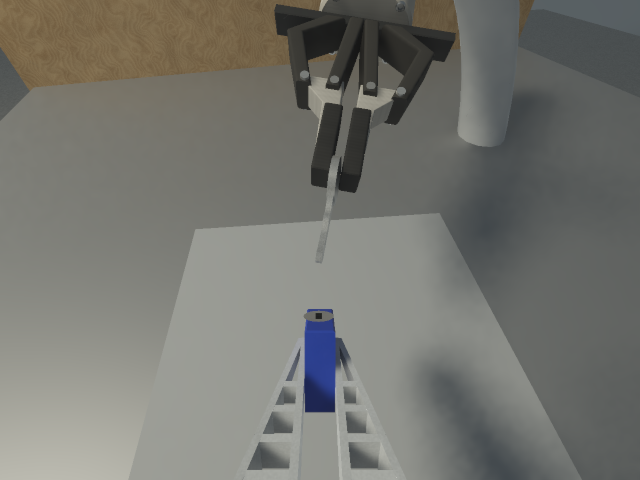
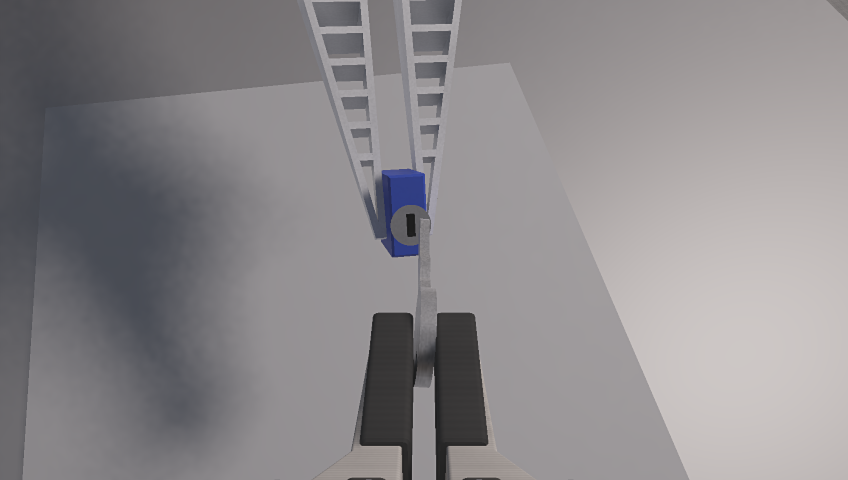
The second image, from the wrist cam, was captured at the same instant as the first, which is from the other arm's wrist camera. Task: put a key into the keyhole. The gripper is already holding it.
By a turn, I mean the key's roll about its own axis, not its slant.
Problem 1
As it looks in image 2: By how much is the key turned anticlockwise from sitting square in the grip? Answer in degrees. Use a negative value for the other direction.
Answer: -5
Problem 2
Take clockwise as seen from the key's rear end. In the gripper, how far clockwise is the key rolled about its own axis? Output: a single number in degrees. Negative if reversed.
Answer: 5
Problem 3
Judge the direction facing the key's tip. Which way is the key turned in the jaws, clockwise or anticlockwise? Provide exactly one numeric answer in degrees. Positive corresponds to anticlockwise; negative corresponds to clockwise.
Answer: 5
